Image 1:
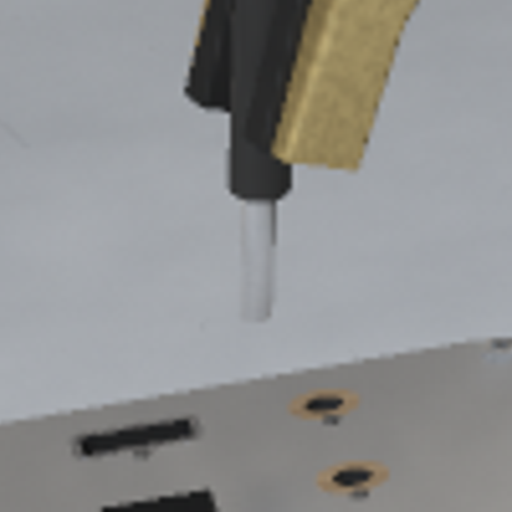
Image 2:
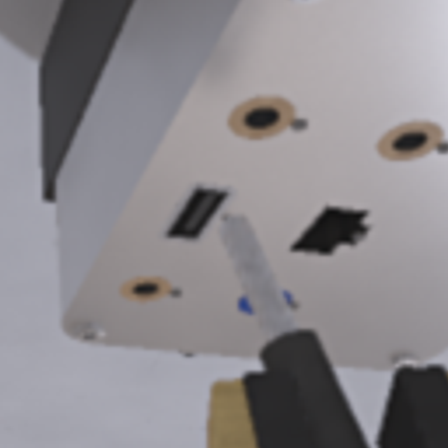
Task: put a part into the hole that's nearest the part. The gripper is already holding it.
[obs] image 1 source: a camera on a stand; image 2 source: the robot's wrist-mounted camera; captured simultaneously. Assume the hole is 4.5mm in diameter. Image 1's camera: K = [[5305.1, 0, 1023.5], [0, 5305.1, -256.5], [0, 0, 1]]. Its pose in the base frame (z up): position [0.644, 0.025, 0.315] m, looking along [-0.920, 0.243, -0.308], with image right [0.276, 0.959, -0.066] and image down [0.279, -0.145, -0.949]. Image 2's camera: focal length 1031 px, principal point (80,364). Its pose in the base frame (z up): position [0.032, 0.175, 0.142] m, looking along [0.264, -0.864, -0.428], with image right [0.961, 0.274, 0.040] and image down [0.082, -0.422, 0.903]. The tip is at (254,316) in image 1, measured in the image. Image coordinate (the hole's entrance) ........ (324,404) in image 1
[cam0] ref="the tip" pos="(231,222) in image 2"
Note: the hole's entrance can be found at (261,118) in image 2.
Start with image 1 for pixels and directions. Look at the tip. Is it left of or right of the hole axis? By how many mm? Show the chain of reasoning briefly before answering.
Tip at (254,316), hole at (324,404)
Gap along the axis ≈ 11.2 mm
Pushed straight in, it lands at (265,405)
Its miss has a component of 58.6 px left
Scale that way ≈ 8.81 px/mm
Offset = 58.6 / 8.81 = 6.7 mm
=> Left, 6.7 mm

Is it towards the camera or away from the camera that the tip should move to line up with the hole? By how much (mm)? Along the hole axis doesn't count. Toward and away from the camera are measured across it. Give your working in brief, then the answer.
Image 1: tip at (254,316), hole at (324,404)
Image 2: tip at (231,222), hole at (261,118)
Let g be the gap along the axis, d the offset away from image 1's camera, and s the offset to the right in image 1
s ≈ -6.6 mm
In image 1 it looks 11.0 mm out along the axis: 0.91 g + 0.41 d = 11.0
In image 2 it looks -5.3 mm across the axis (right is positive): -0.81 d + 0.58 s = -5.3
Solving: g = 11.3 mm, d = 1.8 mm
=> Towards, 1.8 mm

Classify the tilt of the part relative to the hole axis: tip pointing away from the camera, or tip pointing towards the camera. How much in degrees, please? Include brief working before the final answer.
If it were straight, the part would be seen about 67° from end-on
It's seen about 54° from end-on
Its rear end leans 67 - 54 = 13° towards the camera, so its tip points away from the camera
=> Away, 13°

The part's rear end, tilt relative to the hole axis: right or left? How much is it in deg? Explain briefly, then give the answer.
Tip at (254,316)
30 mm back along its center line: (263,95)
If it were straight, that would be at (224,71)
The difference has a component of 35.5 px right
At about 9.04 px/mm, that's 35.5 / 9.04 = 3.9 mm
Its rear end leans asin(3.9 / 30) = 7° that way, so its tip points left
=> Right, 7°
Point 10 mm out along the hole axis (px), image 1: (314,324)
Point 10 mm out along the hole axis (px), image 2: (271,186)
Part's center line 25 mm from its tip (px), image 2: (311,398)
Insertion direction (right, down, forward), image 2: [-0.04, -0.90, 0.43]
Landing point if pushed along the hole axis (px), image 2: (222,147)

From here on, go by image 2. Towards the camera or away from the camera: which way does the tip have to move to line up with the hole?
Towards
